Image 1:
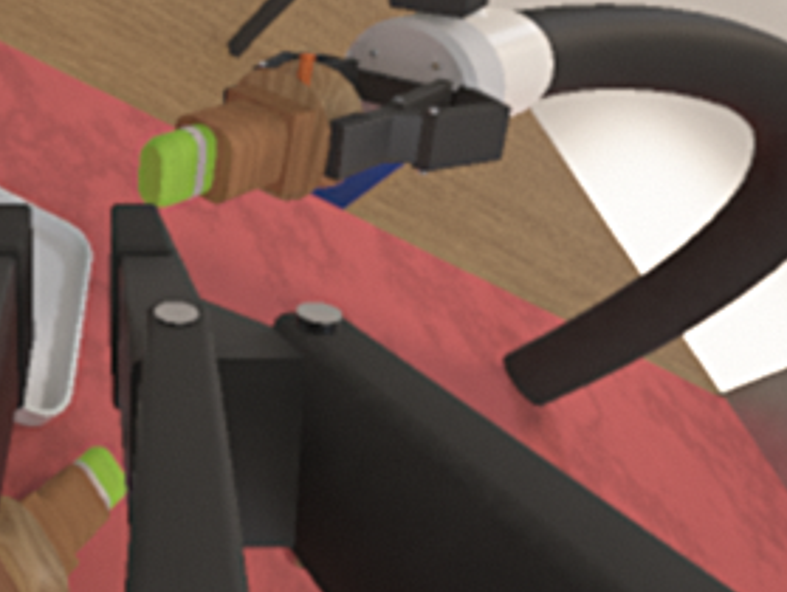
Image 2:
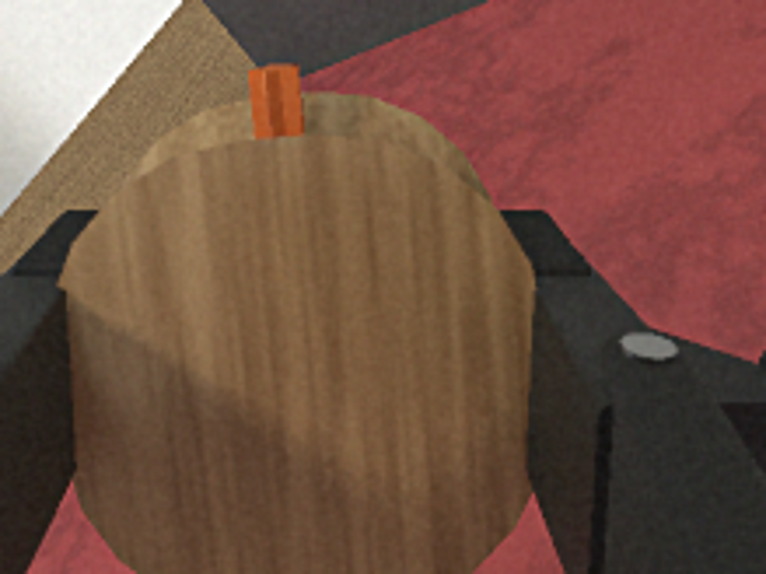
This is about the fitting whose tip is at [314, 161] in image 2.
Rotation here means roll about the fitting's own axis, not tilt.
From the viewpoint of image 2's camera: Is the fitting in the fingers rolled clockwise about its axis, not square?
no
